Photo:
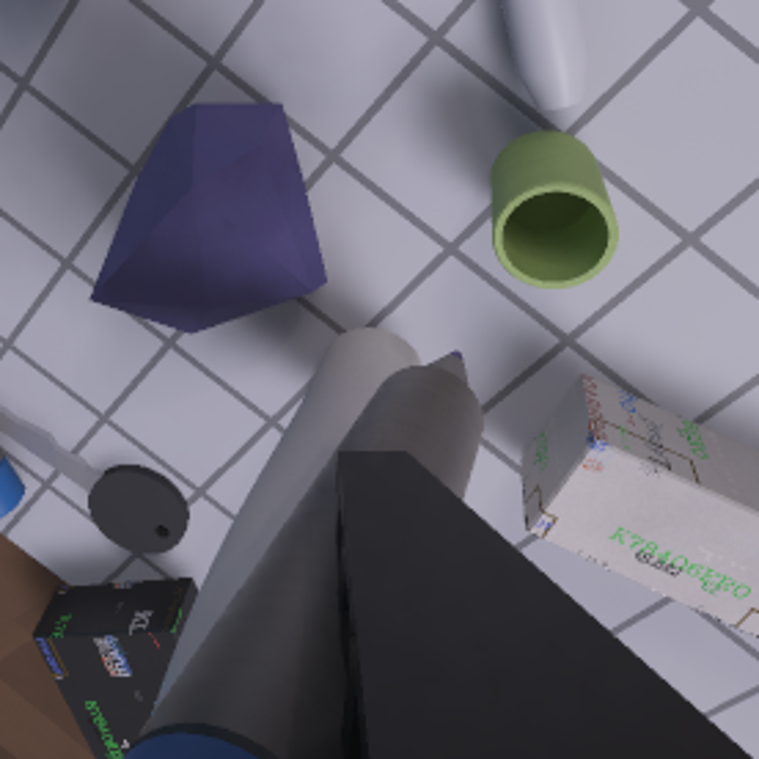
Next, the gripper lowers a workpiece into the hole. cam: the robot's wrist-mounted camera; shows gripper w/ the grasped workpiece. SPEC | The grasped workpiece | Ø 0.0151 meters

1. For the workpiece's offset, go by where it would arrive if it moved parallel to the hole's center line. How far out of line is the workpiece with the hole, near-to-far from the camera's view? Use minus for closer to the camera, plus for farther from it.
+17.7 mm

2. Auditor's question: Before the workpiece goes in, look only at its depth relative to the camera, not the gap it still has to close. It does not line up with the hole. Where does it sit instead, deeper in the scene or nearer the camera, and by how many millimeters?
Deeper in the scene, 17.7 mm

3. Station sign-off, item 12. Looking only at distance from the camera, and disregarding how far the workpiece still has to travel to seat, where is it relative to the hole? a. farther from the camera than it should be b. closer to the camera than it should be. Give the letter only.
a

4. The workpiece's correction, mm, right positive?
16.4 mm

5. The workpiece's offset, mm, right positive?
-16.4 mm

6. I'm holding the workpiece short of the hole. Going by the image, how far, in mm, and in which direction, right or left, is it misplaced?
16.4 mm, left

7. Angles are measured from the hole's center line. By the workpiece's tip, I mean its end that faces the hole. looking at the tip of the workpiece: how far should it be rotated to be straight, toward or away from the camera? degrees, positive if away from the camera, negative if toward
-16°

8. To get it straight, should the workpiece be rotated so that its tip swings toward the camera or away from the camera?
Toward the camera

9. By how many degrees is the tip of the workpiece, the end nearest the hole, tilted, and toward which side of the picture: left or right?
5° to the right

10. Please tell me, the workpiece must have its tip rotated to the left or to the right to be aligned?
To the left.
